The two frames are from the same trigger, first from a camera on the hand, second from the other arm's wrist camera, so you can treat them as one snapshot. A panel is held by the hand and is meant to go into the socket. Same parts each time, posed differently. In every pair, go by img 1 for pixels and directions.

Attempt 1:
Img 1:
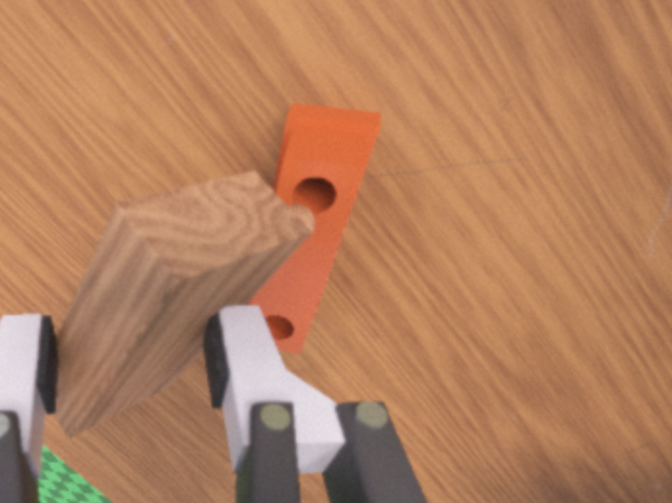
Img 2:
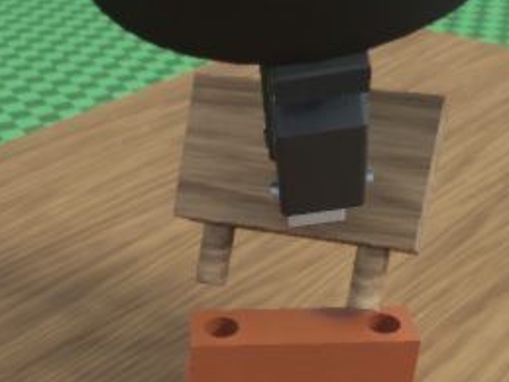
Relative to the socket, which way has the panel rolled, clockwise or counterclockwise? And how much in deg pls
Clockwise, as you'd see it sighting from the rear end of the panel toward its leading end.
Clockwise, 23°
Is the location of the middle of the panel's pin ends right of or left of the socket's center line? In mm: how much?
Left, 9.1 mm
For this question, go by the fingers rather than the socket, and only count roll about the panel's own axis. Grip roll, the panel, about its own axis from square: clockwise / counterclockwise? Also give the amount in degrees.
Clockwise, 36°
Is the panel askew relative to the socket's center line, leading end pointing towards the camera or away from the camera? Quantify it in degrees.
Away, 12°
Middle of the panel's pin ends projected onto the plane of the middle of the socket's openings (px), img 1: x=251, y=273

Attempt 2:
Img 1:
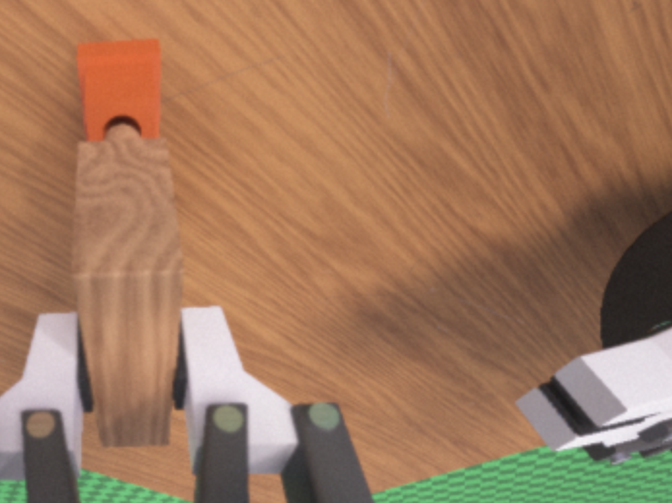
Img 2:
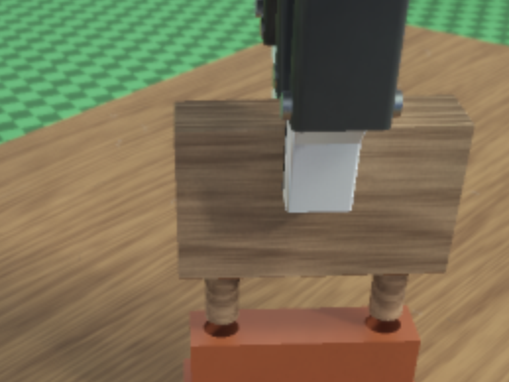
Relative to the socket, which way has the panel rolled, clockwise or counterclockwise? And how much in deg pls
0°
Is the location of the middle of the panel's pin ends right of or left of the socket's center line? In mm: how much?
0.0 mm
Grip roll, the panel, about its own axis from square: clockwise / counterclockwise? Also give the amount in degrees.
0°
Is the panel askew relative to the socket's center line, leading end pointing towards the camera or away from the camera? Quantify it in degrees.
0°
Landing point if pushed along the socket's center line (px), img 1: x=124, y=202

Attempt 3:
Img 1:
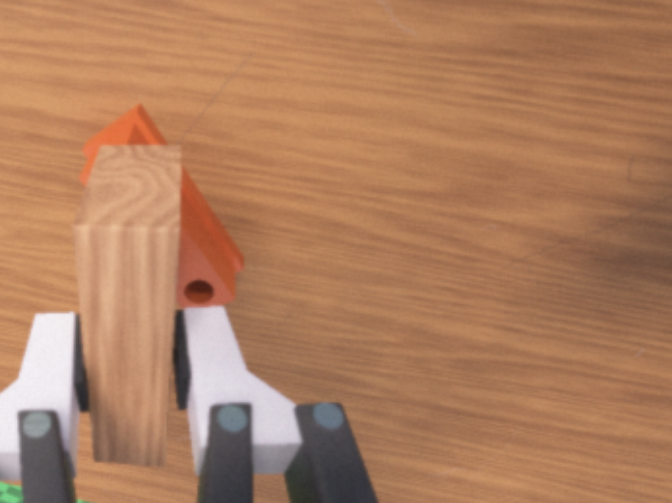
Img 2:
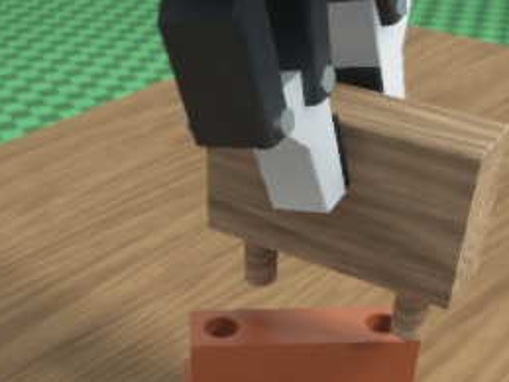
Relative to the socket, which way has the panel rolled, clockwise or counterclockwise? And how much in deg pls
Clockwise, 35°
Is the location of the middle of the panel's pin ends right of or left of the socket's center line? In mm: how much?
Left, 5.0 mm
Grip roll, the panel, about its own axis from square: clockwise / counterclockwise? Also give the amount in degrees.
Clockwise, 1°
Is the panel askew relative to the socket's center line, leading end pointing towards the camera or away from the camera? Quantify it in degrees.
Away, 2°
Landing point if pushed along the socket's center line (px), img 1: x=146, y=225

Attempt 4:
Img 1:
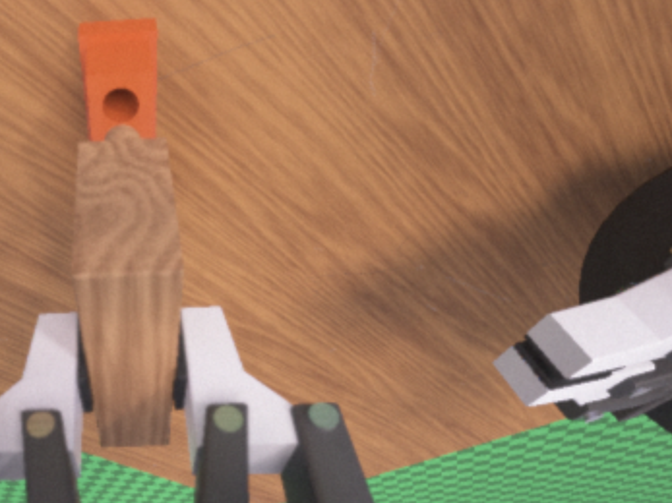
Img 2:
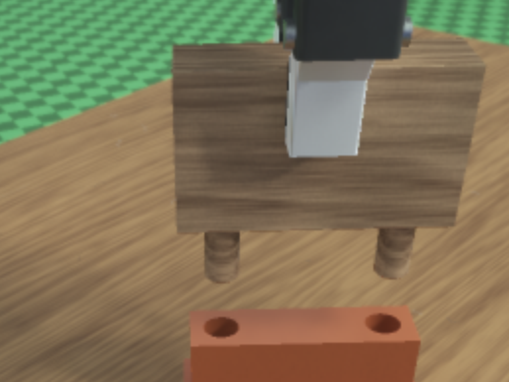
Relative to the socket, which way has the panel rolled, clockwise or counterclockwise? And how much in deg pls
0°
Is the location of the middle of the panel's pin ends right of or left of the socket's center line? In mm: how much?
0.0 mm
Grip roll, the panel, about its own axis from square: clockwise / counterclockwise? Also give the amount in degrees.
0°
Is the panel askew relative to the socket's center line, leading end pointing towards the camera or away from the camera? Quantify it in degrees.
0°
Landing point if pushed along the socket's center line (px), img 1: x=123, y=175

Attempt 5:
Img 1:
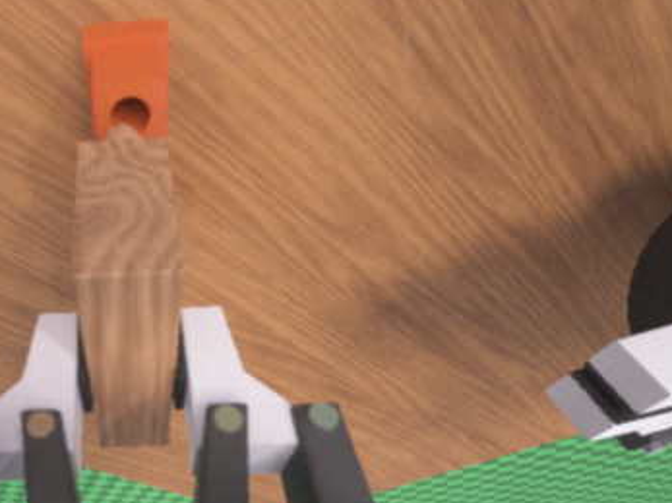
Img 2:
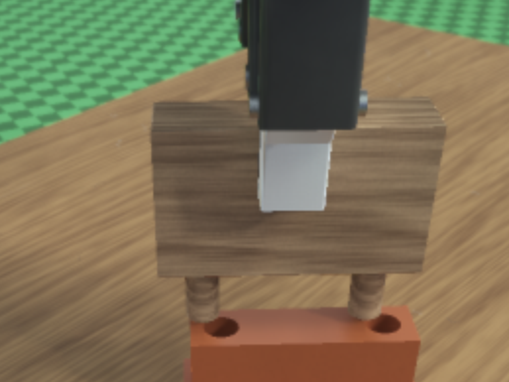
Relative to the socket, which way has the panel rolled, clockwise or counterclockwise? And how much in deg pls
Clockwise, 1°
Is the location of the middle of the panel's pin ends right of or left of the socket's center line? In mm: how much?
Left, 2.5 mm
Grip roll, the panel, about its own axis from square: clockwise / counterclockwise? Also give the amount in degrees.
0°
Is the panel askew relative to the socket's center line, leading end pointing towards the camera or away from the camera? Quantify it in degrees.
0°
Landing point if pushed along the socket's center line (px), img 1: x=124, y=205
